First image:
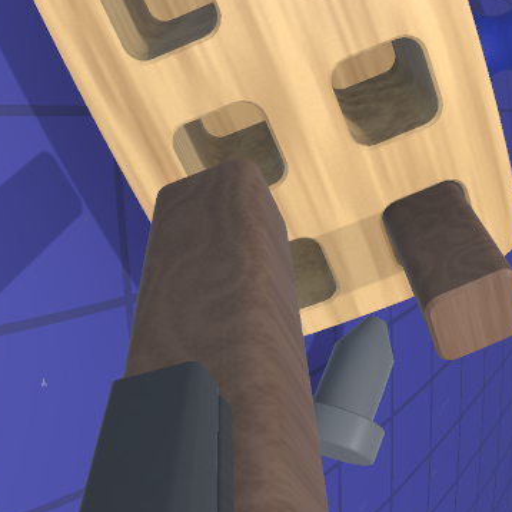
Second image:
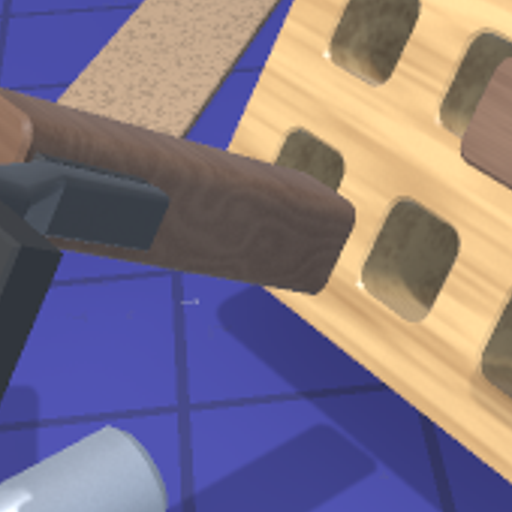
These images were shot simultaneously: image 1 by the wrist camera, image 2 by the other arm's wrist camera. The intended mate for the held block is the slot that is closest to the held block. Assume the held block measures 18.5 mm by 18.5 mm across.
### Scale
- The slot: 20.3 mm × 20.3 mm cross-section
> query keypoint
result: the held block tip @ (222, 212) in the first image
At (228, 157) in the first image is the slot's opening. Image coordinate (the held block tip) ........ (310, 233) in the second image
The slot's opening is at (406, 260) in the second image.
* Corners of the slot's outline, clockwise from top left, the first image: (164, 133), (254, 97), (290, 179), (204, 211)
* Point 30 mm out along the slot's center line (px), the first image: (226, 235)
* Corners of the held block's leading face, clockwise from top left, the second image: (300, 173), (360, 212), (320, 295), (263, 254)
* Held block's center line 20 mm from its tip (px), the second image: (232, 215)
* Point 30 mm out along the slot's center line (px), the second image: (299, 233)
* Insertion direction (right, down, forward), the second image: [0.65, 0.12, 0.75]
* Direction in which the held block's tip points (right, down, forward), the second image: [0.62, 0.10, 0.78]
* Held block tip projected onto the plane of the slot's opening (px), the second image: (400, 256)
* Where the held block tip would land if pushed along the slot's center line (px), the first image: (224, 150)
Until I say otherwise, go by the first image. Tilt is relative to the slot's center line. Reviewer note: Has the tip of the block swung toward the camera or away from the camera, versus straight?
The tip has swung 2° toward the camera.
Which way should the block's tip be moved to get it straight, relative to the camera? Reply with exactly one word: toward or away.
away
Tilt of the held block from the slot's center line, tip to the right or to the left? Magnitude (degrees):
1 degree left
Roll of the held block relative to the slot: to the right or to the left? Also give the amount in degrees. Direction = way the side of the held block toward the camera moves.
0 degrees
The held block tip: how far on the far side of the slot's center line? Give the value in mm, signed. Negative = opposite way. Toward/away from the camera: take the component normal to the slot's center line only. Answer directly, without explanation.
-1.6
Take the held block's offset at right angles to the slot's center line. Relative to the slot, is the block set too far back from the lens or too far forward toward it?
Too far forward toward the lens, 1.6 mm.
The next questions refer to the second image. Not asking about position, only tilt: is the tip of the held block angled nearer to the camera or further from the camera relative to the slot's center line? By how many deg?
2 degrees further
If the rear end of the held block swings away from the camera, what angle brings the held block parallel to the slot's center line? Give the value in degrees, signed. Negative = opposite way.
+2
